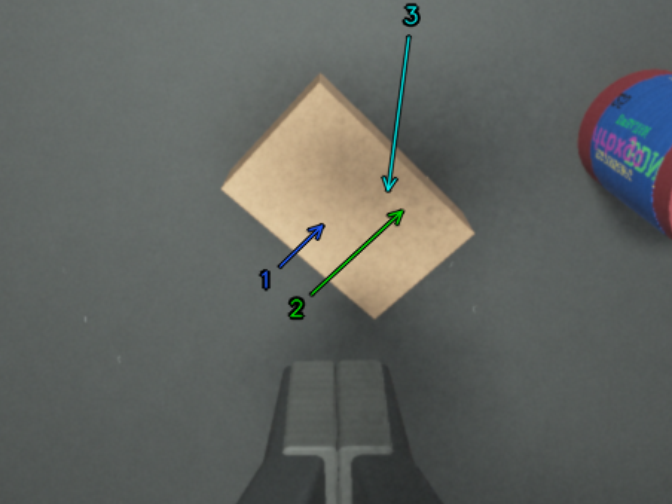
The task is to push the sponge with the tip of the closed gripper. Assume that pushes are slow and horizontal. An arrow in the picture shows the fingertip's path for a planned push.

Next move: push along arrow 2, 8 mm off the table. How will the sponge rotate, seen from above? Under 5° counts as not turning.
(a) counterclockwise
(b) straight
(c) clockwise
a
